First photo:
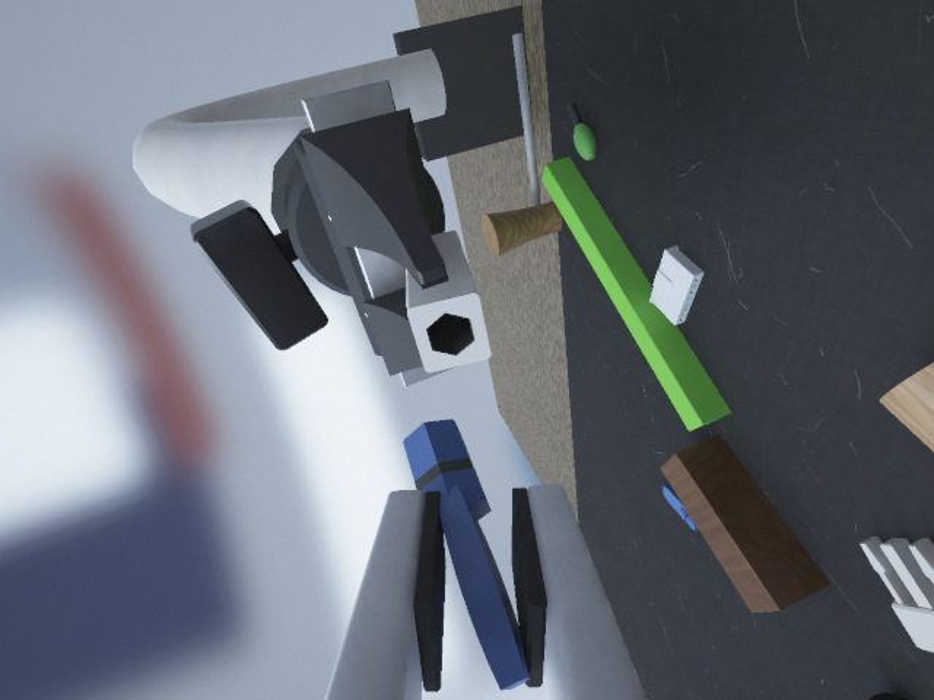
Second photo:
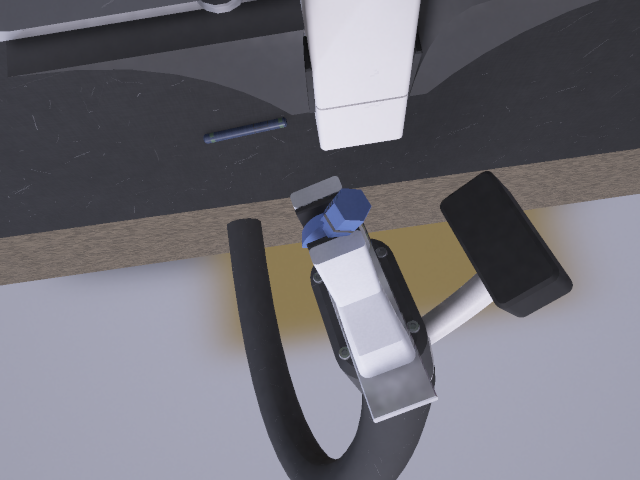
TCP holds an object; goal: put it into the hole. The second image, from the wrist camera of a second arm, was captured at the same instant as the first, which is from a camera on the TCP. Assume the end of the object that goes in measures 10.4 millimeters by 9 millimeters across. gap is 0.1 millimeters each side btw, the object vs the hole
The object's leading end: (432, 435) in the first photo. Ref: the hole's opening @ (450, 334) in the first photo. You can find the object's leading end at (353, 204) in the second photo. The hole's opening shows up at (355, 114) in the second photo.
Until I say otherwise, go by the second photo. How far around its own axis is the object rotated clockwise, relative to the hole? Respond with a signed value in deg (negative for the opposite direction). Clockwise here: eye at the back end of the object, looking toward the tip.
-5
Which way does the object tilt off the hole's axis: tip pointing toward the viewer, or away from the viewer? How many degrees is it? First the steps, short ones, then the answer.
Tip at (353, 204)
20 mm back along its center line: (330, 228)
If it were straight, that would be at (353, 237)
The difference has a component of 6.9 px away from the viewer
At about 3.11 px/mm, that's 6.9 / 3.11 = 2.2 mm
Its back end leans asin(2.2 / 20) = 6° that way, so its tip points toward the viewer
Answer: Toward, 6 degrees
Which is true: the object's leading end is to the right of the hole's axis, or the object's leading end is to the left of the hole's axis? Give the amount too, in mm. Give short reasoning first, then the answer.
Tip at (353, 204), hole at (355, 114)
Gap along the axis ≈ 27.9 mm
Pushed straight in, it lands at (352, 140)
Its miss has a component of 3.8 px to the left
Scale that way ≈ 4.81 px/mm
Offset = 3.8 / 4.81 = 0.8 mm
Answer: Left, 0.8 mm
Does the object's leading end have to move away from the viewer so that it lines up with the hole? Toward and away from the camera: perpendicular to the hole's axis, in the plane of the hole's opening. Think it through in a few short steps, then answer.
The second photo: tip at (353, 204), hole at (355, 114)
The first photo: tip at (432, 435), hole at (450, 334)
Let g be the gap along the axis, d the offset away from the second photo's camera, and s the offset to the right in the second photo
s ≈ -0.8 mm
In the second photo it looks 22.3 mm out along the axis: 0.61 g - 0.79 d = 22.3
In the first photo it looks -6.2 mm across the axis (right is positive): 0.97 d - 0.22 s = -6.2
Solving: g = 28.0 mm, d = -6.6 mm
Answer: Yes
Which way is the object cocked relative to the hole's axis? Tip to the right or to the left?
Right
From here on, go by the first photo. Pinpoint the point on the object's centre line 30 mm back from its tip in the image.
(499, 631)
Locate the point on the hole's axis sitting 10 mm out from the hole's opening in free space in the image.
(455, 359)
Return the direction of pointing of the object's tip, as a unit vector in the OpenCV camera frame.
[-0.35, -0.71, 0.61]
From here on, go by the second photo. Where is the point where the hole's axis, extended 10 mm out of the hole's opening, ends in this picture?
(356, 142)
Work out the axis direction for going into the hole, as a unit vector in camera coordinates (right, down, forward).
[-0.07, -0.41, -0.91]
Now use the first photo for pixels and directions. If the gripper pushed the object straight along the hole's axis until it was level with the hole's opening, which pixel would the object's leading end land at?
(424, 348)
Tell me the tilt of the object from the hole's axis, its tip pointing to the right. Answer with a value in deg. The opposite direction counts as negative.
-11
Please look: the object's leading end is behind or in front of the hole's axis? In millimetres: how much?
Behind, 2.6 mm
